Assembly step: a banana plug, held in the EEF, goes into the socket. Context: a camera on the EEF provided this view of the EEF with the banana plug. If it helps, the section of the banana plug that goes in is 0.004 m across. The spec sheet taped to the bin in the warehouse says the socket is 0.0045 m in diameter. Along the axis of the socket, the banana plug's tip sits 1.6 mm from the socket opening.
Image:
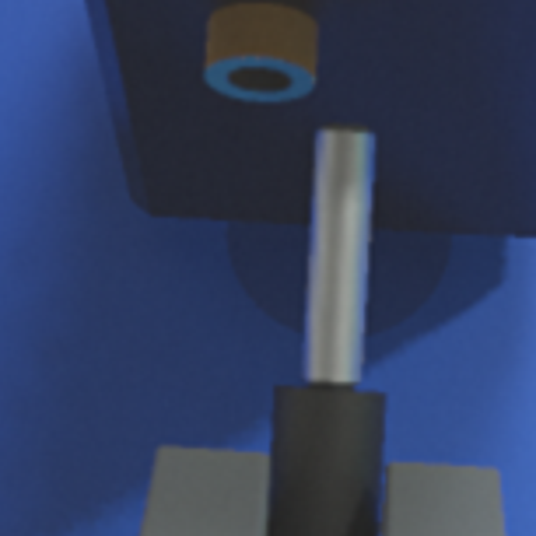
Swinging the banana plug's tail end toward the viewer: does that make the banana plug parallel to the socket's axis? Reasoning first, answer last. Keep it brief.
If it were straight, the banana plug would be seen about 68° from end-on
It's seen about 85° from end-on
Its tail end leans 85 - 68 = 17° away from the viewer, so its tip points toward the viewer
=> Yes
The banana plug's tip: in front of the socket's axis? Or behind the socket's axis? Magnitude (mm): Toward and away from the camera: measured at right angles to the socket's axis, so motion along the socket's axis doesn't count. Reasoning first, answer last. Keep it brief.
Tip at (346, 125), socket at (259, 79)
Gap along the axis ≈ 1.6 mm
Pushed straight in, it lands at (347, 104)
Its miss has a component of 19.1 px away from the viewer
Scale that way ≈ 5.72 px/mm
Offset = 19.1 / 5.72 = 3.3 mm
=> Behind, 3.3 mm
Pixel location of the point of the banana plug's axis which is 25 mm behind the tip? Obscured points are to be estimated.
(324, 492)
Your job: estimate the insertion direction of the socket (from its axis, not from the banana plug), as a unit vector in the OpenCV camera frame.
[0.06, -0.93, 0.36]
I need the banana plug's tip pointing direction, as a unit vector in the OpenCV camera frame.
[0.06, -1.00, 0.07]
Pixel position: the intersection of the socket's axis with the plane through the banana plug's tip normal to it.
(258, 100)
